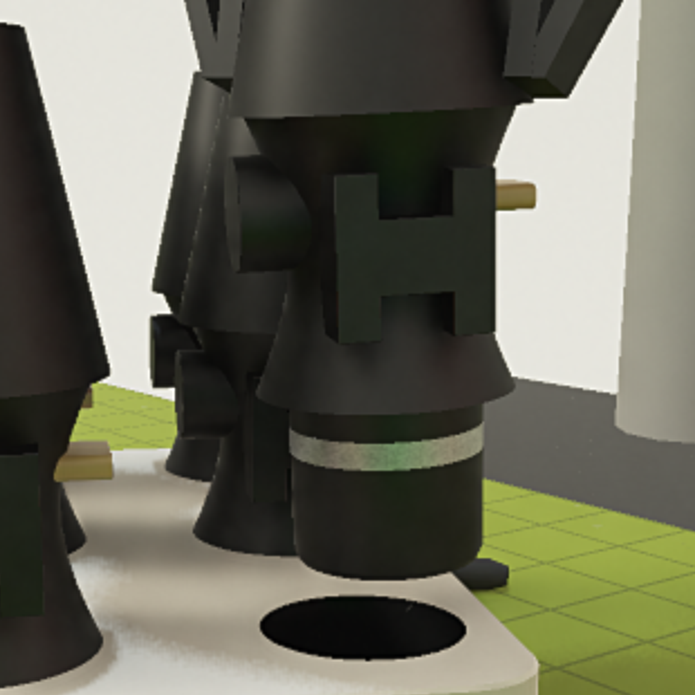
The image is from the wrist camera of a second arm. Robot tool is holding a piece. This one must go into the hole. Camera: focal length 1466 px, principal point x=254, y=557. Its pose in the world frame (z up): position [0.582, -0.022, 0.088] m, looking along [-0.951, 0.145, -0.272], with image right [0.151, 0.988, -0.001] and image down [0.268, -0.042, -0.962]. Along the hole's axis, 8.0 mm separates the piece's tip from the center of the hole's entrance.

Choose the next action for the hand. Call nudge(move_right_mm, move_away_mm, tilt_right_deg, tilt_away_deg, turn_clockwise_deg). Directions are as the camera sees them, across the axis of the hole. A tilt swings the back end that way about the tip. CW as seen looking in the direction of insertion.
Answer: nudge(-3.1, -6.2, 2, 2, 0)

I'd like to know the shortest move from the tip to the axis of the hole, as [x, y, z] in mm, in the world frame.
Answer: [5.3, -4.4, 0.0]

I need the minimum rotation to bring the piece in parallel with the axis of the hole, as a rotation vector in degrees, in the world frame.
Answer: [-3, -2, 0]

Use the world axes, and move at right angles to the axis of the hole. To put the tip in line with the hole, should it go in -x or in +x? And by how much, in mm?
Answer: +x, 5.3 mm
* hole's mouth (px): x=362, y=625
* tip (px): x=388, y=552
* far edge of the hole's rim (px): x=363, y=595
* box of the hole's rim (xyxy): [259, 595, 465, 660]
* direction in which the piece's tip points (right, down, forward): [0.05, 0.95, 0.30]
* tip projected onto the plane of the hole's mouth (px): x=386, y=611
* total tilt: 3°
